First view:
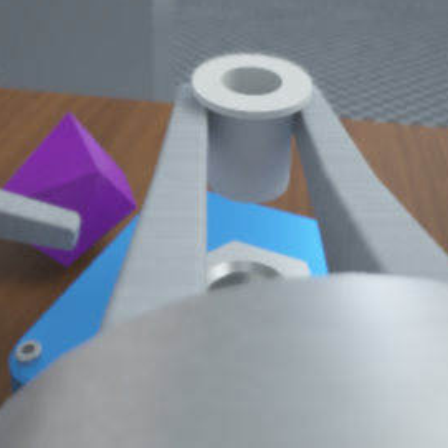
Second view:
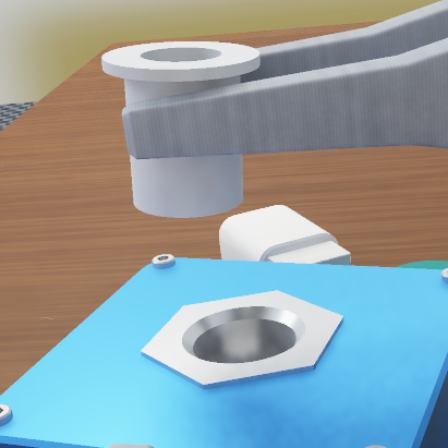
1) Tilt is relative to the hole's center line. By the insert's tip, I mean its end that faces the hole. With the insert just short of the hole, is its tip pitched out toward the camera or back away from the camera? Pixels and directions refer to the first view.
Back away from the camera
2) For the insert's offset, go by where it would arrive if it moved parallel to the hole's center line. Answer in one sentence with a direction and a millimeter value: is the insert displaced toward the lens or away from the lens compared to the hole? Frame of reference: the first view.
It is displaced 7.2 mm away from the lens.
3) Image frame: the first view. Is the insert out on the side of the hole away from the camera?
Yes
